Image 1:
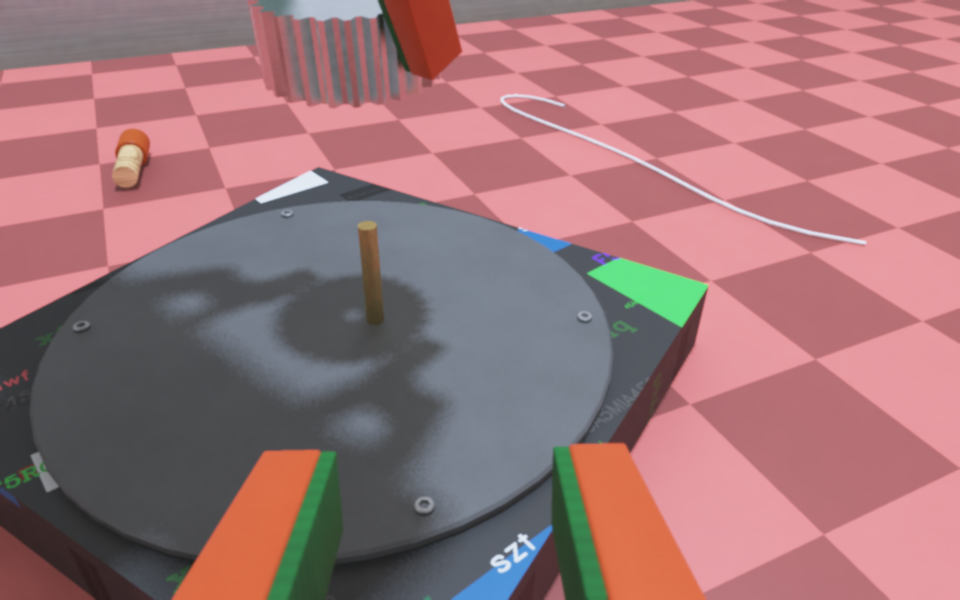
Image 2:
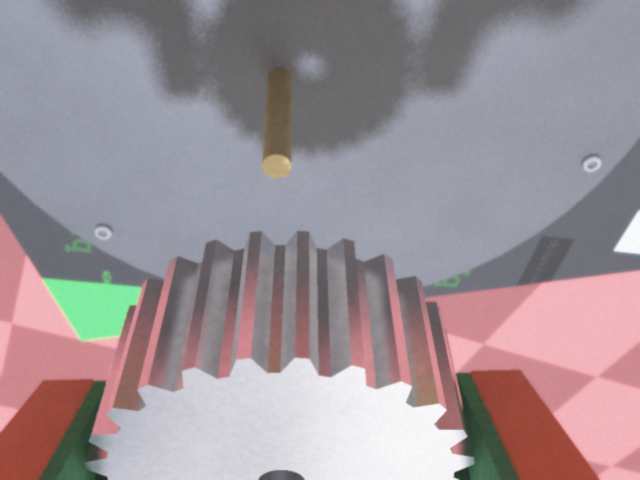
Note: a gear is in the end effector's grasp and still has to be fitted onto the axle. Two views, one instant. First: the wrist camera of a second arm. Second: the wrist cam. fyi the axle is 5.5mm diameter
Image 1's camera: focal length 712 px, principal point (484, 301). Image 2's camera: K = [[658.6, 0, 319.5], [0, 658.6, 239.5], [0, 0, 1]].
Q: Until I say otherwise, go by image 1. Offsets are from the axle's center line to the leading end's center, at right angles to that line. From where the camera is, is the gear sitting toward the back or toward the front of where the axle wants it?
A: back

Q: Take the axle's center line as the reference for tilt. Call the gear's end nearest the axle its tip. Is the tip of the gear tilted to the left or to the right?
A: The tip is tilted to the right.

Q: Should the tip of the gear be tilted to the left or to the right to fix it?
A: The tip should be tilted to the left.

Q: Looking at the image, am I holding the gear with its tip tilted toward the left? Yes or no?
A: No

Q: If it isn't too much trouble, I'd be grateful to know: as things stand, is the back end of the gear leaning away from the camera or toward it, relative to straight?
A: Toward

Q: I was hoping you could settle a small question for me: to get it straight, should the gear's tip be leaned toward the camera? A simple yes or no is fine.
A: Yes

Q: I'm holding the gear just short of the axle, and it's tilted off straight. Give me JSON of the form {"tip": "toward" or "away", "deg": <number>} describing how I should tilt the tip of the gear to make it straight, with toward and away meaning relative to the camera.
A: {"tip": "toward", "deg": 2}
